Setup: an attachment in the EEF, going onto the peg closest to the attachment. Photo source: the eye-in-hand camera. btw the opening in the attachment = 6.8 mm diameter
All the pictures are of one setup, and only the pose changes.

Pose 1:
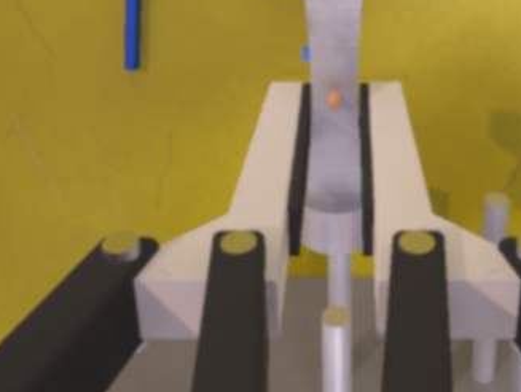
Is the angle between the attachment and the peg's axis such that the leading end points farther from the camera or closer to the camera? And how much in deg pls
0°
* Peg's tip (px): [336, 316]

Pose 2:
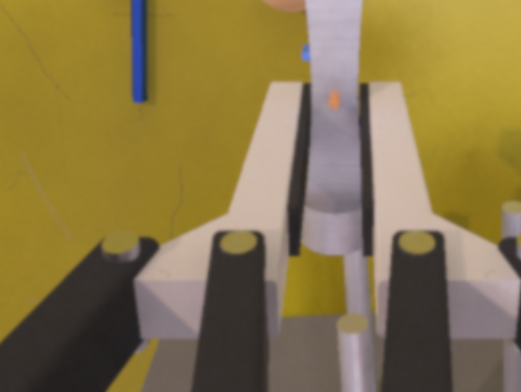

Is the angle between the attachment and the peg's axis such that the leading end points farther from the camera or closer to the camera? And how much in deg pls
6° farther
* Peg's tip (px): [352, 323]

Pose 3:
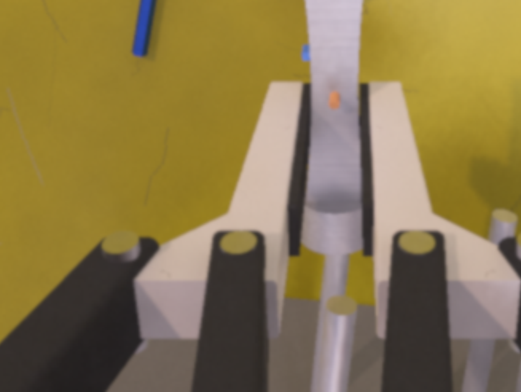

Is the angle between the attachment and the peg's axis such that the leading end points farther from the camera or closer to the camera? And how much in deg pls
6° farther
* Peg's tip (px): [341, 305]

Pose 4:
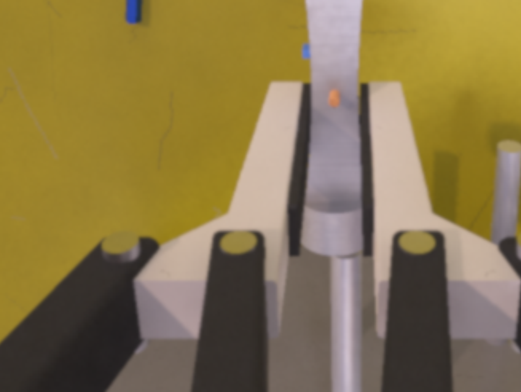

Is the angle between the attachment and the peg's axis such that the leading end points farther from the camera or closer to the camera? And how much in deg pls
0°
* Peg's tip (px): [346, 249]

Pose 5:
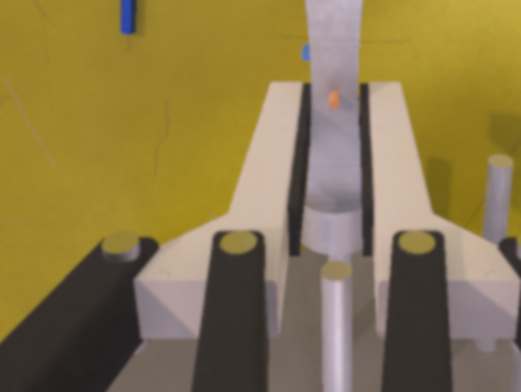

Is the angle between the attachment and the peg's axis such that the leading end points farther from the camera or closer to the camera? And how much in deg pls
0°
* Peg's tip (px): [336, 270]

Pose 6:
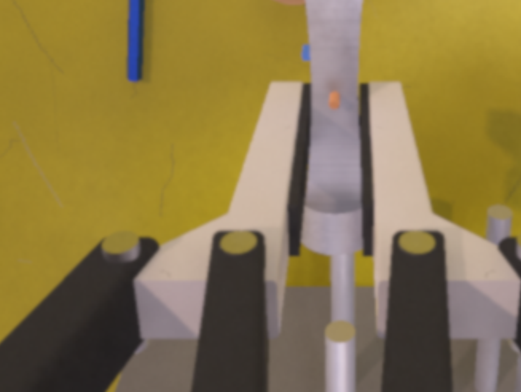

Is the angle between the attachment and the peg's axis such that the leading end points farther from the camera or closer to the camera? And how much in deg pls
0°
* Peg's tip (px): [340, 331]

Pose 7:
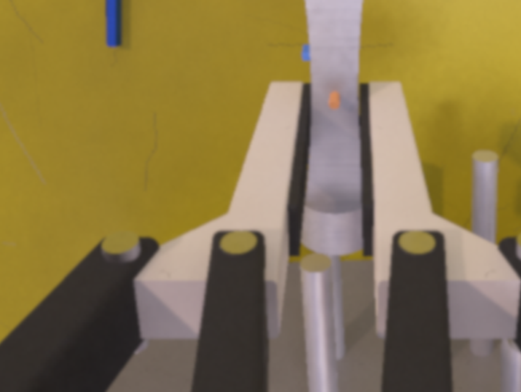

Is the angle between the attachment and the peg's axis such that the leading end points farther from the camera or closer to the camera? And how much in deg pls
3° farther
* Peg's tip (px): [315, 262]

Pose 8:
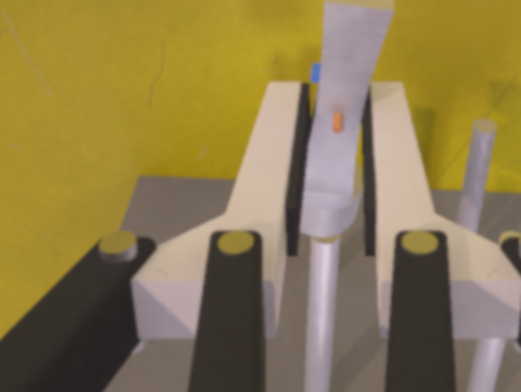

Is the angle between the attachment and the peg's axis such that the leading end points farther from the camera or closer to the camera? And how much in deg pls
11° farther
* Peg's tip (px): [325, 233]
